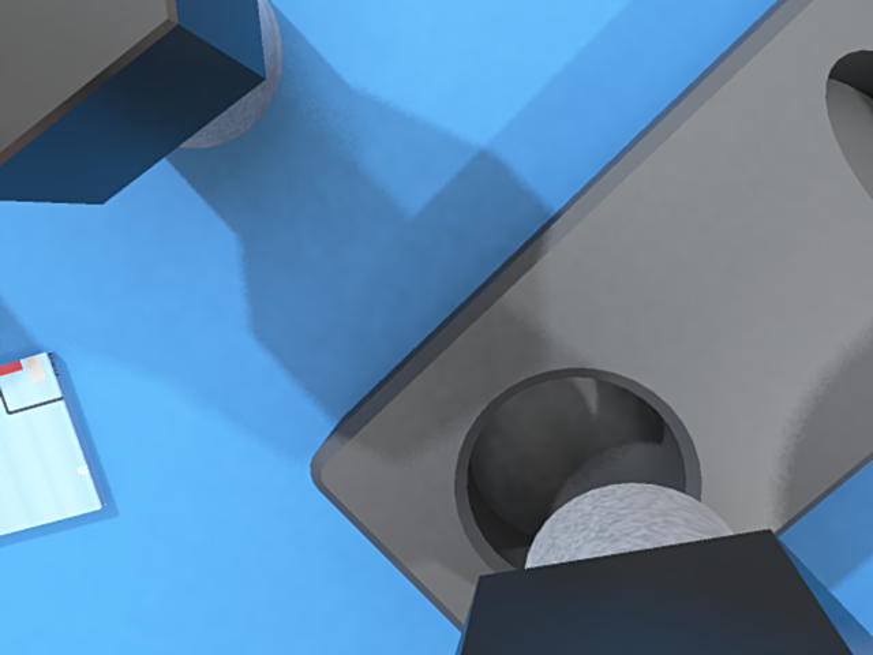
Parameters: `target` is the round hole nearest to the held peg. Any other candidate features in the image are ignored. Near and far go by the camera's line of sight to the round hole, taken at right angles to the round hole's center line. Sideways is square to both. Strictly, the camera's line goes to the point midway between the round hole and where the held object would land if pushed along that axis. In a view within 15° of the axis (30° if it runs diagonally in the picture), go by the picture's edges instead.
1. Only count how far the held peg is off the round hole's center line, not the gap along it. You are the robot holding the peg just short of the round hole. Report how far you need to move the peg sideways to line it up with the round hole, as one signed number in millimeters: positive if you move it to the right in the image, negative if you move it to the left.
-2.4 mm
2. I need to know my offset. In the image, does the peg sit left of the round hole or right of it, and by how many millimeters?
Right of it, 2.4 mm
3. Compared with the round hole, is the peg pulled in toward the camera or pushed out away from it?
Pushed out
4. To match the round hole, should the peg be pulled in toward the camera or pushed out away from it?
Pulled in
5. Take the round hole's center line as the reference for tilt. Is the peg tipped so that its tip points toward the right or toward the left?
Its tip points toward the right.
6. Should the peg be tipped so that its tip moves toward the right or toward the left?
Its tip should move toward the left.
